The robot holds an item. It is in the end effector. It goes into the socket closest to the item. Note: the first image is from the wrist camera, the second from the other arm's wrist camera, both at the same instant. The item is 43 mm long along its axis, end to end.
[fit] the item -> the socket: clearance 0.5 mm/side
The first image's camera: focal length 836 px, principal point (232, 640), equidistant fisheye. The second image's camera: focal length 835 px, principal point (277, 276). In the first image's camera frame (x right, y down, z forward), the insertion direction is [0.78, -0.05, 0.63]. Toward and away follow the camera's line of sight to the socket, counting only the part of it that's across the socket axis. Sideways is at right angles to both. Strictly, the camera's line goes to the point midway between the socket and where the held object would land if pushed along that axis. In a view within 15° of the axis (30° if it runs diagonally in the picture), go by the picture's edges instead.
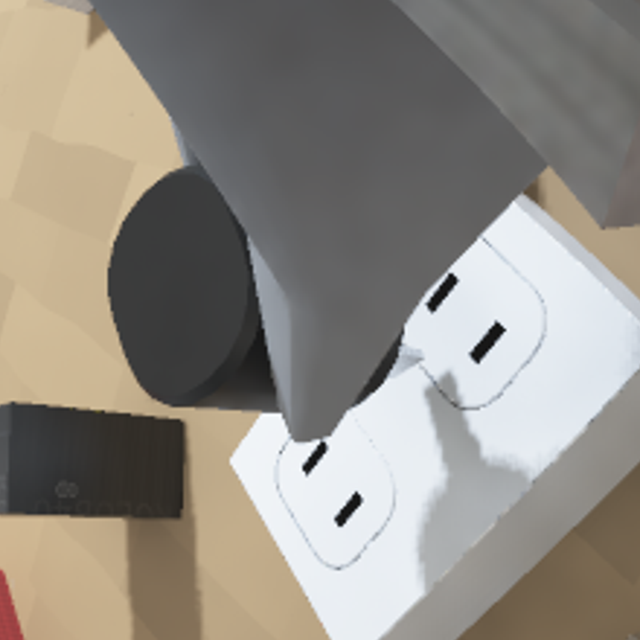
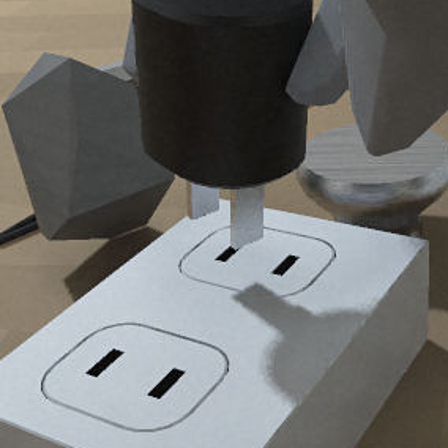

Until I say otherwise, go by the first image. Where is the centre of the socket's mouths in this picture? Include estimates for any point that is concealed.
(464, 316)
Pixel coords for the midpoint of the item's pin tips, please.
(393, 328)
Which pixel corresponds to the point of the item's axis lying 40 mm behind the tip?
(192, 285)
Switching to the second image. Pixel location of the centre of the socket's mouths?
(257, 258)
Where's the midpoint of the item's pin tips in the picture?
(224, 228)
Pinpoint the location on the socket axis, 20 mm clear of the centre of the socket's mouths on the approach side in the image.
(246, 164)
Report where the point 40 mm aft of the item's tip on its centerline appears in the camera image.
(221, 10)
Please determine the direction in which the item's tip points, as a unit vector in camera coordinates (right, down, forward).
[-0.03, 0.82, 0.58]
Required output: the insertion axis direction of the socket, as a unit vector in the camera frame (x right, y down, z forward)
[0.08, 0.84, 0.53]
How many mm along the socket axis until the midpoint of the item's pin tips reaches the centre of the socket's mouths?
9.8 mm
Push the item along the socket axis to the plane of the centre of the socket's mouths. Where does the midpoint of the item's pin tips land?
(230, 274)
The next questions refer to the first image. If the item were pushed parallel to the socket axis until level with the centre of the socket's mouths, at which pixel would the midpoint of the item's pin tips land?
(432, 341)
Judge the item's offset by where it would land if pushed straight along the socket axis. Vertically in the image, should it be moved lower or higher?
Higher
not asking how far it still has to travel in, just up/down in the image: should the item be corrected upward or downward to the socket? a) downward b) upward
b
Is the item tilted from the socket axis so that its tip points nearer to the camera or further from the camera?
Further
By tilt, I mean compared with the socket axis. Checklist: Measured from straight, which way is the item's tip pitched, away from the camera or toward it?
The tip is pitched 6° away from the camera.
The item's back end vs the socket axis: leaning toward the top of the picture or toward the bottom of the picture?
Down
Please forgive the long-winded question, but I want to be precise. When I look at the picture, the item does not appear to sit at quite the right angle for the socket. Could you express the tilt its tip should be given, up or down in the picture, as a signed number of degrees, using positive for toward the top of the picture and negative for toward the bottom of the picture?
-2°
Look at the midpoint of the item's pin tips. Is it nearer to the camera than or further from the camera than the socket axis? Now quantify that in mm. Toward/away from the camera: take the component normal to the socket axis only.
Further, 4.3 mm
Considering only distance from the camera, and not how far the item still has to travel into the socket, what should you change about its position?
Move it closer to the camera
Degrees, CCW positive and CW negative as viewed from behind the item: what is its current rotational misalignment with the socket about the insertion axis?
-19°
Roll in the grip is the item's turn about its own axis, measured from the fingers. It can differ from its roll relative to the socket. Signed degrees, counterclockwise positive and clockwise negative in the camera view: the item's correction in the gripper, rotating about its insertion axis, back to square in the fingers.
10°
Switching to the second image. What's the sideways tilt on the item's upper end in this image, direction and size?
Right, 6°
